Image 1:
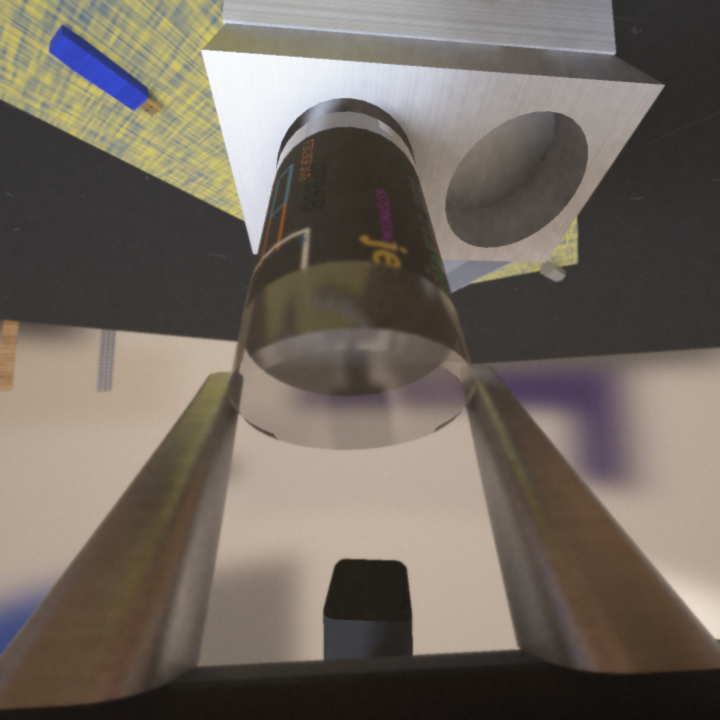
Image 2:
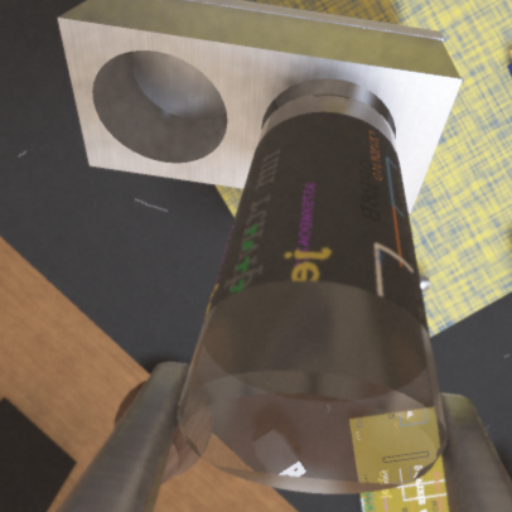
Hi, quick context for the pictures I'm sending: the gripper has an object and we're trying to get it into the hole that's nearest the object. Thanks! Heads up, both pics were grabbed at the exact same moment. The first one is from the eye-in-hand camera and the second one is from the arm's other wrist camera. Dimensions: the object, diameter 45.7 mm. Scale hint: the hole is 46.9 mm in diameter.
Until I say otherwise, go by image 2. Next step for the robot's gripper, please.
It's lined up and straight, so slide it straight in.
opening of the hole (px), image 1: [346, 183]
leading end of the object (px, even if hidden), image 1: [347, 193]
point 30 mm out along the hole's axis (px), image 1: [348, 237]
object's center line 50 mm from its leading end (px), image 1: [350, 303]
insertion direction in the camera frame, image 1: [-0.04, -0.83, 0.56]
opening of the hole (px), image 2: [327, 137]
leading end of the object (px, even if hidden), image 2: [327, 148]
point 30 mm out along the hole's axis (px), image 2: [323, 201]
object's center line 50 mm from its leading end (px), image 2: [318, 288]
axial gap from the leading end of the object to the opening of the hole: 6.2 mm
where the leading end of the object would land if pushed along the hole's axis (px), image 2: [327, 137]
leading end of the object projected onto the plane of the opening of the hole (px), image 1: [346, 183]
